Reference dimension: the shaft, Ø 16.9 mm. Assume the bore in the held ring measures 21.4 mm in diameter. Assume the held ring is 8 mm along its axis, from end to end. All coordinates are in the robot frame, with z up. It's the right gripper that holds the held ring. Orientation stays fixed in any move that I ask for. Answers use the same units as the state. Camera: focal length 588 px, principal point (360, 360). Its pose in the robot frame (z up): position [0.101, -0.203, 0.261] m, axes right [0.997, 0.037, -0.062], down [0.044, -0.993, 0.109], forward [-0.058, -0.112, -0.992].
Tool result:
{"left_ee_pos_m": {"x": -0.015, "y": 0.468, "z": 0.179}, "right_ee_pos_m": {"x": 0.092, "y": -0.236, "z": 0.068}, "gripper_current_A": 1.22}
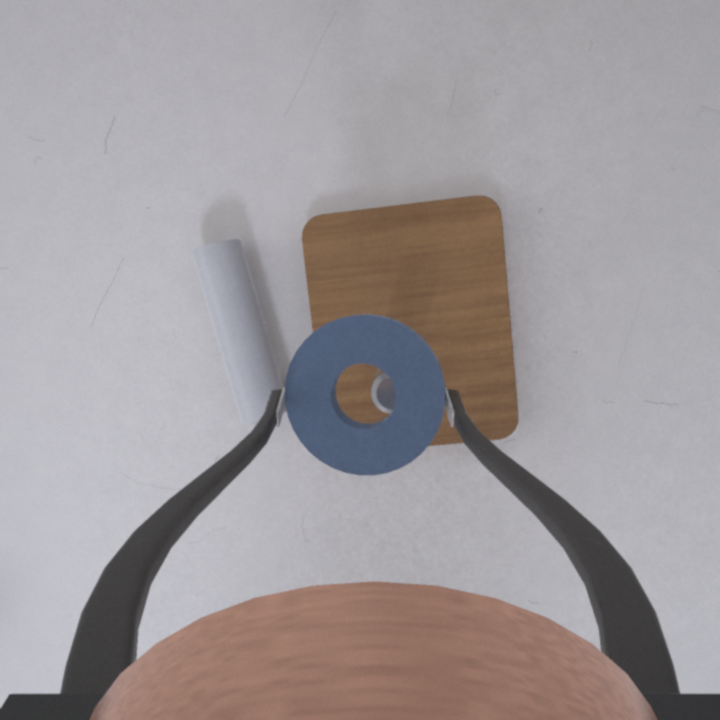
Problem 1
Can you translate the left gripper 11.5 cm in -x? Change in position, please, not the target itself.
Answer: {"x": -0.115, "y": 0.000, "z": 0.000}
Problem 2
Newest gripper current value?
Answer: 1.22 A
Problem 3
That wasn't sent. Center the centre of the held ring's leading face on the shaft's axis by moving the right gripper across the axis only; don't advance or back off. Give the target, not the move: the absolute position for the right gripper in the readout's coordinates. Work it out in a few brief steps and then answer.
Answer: Now at {"x": 0.092, "y": -0.236, "z": 0.068}
Move by {"x": 0.009, "y": -0.005, "z": 0.000}
x: 0.092 + 0.009 = 0.101
y: -0.236 - 0.005 = -0.241
z: 0.068 + 0.000 = 0.068
Answer: {"x": 0.101, "y": -0.241, "z": 0.068}
